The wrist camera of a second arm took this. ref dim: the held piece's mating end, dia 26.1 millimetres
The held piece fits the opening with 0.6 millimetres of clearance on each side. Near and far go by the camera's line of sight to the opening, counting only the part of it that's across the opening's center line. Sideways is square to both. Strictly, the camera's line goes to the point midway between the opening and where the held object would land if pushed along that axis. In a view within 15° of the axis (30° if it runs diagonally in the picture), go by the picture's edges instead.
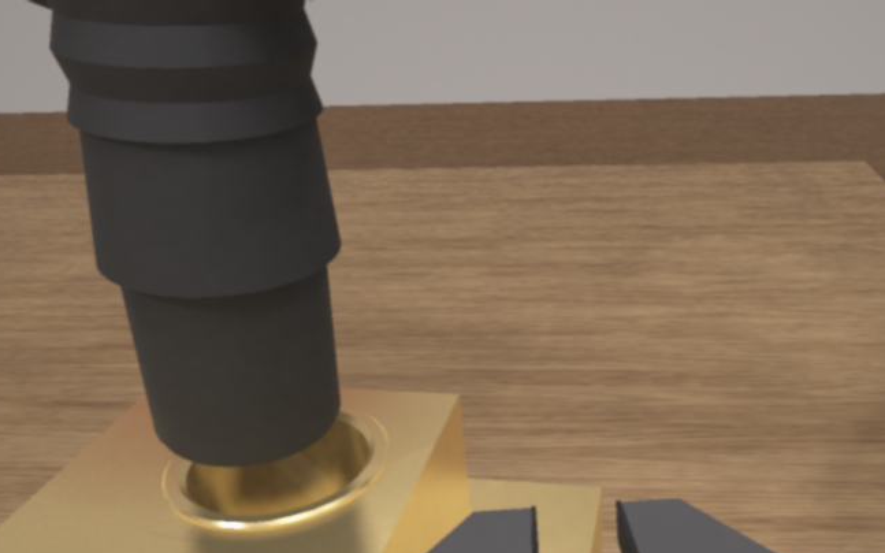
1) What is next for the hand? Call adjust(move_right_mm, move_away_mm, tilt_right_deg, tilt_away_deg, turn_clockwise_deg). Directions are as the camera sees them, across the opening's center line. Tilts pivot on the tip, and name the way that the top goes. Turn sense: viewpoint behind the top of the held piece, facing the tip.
adjust(2.5, 0.5, -3, 3, 0)

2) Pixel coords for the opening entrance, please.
(278,456)

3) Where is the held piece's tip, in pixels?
(250,416)

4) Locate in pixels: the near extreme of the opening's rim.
(290,505)

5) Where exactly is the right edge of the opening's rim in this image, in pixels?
(366,435)

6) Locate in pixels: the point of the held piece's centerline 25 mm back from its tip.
(224,258)

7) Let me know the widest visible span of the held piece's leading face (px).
178

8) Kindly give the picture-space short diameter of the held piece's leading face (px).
90

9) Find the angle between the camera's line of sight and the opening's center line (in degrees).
58

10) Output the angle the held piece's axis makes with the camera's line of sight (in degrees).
58

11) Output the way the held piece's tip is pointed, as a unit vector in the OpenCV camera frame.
[-0.04, 0.85, 0.53]

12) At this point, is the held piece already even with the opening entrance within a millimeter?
no

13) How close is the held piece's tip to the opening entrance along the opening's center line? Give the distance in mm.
8 mm

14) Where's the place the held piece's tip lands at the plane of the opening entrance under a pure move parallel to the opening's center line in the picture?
(261,461)
